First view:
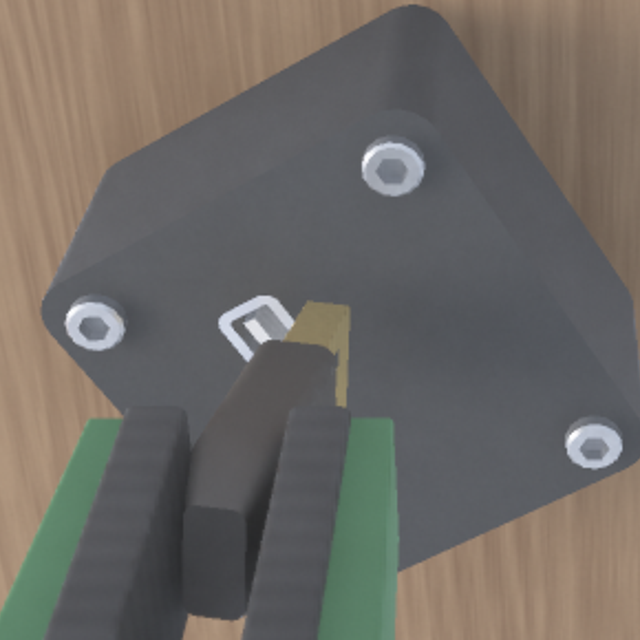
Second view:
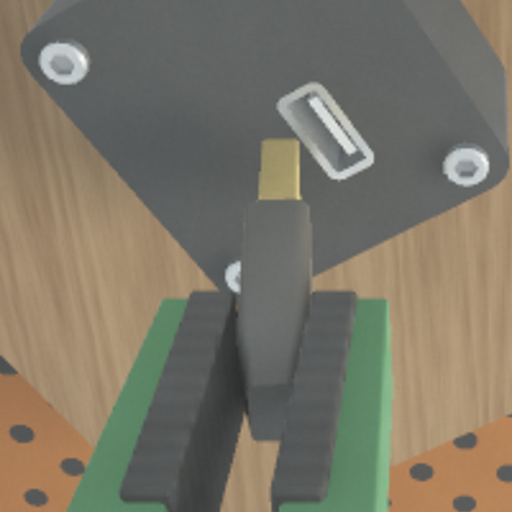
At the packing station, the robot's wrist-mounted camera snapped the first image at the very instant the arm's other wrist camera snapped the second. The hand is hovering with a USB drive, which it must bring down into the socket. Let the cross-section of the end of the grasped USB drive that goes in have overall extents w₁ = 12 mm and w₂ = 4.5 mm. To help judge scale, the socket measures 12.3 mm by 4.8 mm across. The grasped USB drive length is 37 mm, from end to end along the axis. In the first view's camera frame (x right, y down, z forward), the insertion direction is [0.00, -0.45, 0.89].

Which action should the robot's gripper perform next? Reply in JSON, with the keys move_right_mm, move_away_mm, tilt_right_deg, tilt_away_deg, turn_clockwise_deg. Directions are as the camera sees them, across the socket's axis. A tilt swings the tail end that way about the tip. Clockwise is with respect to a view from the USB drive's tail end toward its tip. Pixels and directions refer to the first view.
{"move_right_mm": -4.6, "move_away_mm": 4.5, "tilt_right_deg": 9, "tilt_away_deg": 9, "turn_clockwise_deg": -34}

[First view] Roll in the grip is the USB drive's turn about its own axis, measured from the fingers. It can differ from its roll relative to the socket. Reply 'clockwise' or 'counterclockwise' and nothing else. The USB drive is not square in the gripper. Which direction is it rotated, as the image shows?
clockwise

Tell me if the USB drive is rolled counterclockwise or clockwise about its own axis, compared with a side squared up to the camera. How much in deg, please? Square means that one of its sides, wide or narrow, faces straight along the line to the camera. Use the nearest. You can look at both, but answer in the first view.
counterclockwise, 24.1°
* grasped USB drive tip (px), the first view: (326, 357)
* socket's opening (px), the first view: (281, 354)
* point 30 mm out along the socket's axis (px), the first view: (233, 563)
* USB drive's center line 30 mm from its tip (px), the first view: (239, 516)
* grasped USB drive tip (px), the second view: (281, 172)
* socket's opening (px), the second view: (326, 132)
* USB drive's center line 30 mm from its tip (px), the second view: (275, 360)
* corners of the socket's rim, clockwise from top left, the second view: (285, 105), (315, 89), (367, 158), (337, 173)
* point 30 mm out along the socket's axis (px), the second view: (292, 271)
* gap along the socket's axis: 4.8 mm
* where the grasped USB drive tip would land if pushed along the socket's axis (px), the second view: (287, 153)
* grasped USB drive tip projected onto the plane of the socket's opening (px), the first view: (332, 328)

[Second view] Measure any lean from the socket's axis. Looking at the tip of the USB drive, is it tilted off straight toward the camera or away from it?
Toward

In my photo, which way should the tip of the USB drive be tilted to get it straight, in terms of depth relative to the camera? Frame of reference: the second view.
Away from the camera
